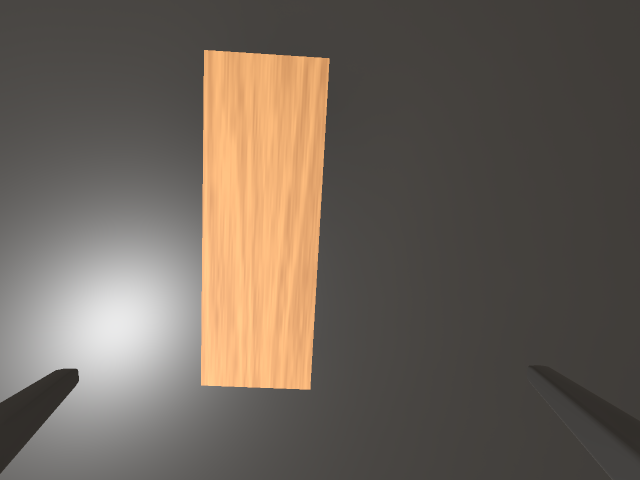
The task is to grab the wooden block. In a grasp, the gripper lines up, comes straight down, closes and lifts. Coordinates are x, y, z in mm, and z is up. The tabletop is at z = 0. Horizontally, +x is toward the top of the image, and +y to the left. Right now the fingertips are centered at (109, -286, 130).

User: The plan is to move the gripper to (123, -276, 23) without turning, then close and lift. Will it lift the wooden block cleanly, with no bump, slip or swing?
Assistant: Yes
